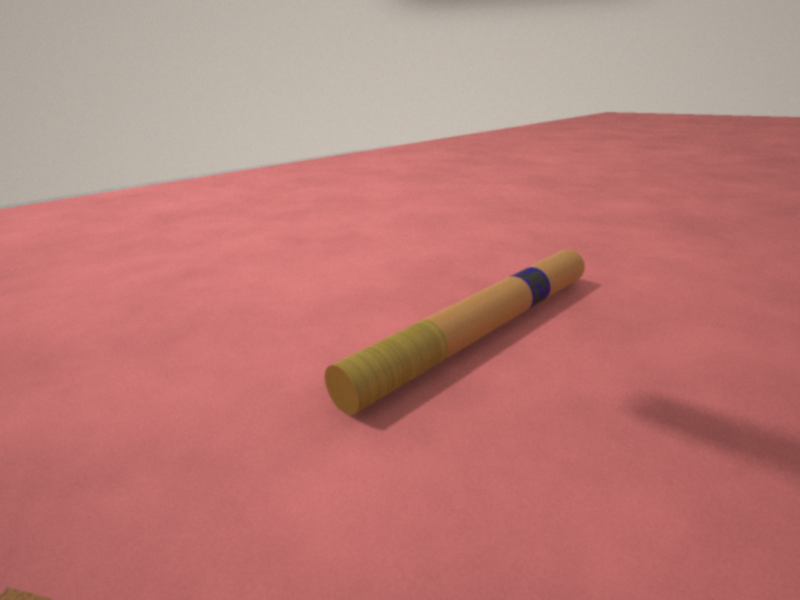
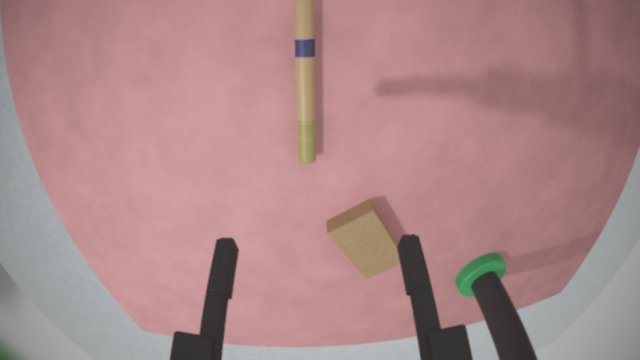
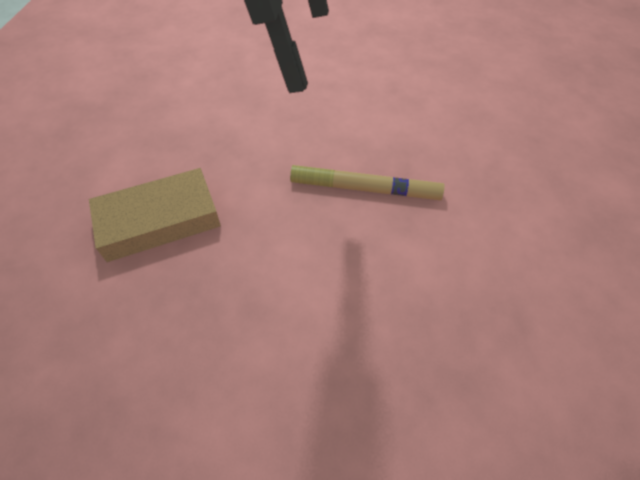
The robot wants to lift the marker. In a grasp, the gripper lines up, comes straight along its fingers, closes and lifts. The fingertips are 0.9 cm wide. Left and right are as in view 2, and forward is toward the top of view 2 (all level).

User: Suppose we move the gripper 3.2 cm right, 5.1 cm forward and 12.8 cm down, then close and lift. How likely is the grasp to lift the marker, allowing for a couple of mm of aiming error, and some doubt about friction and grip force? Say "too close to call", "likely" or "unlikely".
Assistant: unlikely
